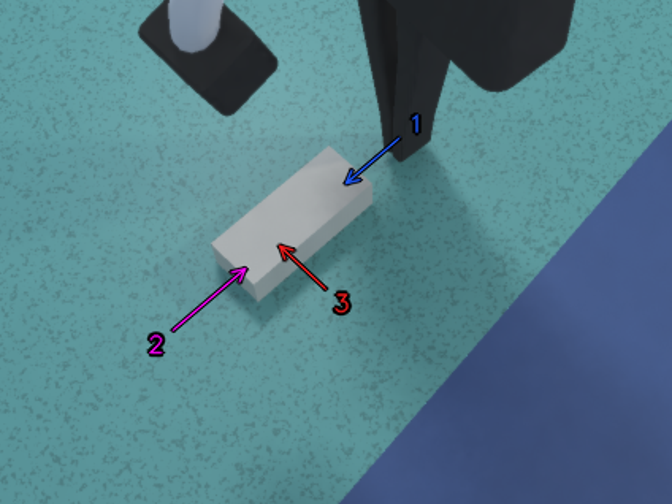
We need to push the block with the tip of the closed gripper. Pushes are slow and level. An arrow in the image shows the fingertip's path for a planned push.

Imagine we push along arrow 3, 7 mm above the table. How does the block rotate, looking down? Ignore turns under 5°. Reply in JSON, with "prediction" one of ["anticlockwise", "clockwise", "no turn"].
{"prediction": "clockwise"}
